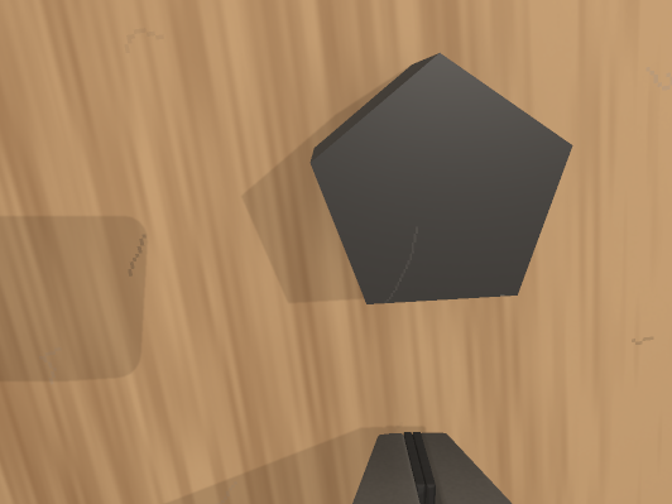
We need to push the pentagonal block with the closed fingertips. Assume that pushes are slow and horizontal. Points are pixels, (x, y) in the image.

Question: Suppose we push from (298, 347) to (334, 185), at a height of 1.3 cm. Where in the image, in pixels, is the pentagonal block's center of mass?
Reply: (425, 183)

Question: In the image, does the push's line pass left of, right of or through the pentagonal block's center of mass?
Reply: Left of it

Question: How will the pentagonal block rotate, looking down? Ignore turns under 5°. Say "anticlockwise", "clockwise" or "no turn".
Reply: clockwise
